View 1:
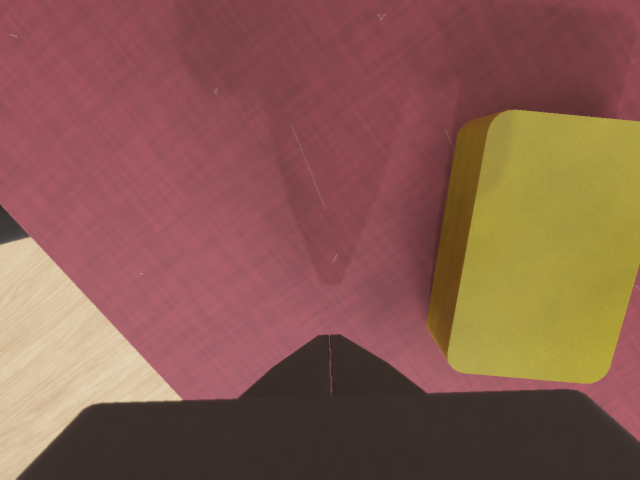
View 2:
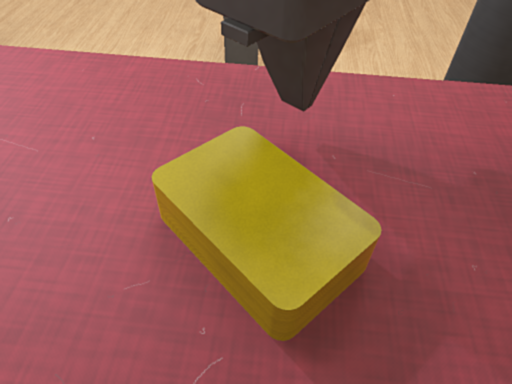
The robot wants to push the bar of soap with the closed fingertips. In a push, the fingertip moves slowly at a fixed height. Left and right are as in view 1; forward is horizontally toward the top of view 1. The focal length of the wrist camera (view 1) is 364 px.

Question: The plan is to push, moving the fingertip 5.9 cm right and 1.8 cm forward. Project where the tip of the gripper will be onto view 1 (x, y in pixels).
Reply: [501, 305]

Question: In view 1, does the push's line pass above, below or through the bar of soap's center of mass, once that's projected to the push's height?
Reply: Below it

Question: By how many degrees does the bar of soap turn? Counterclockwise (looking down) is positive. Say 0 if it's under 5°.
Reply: 16
